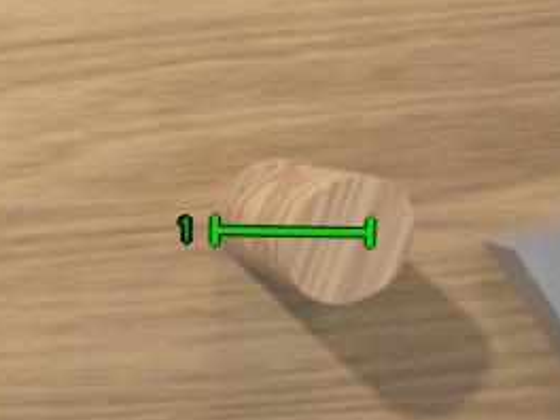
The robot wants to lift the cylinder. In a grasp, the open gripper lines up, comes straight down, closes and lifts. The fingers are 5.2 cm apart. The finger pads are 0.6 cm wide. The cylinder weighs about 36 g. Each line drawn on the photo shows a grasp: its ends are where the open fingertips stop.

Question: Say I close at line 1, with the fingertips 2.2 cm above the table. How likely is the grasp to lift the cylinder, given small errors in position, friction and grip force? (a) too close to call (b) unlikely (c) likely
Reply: c
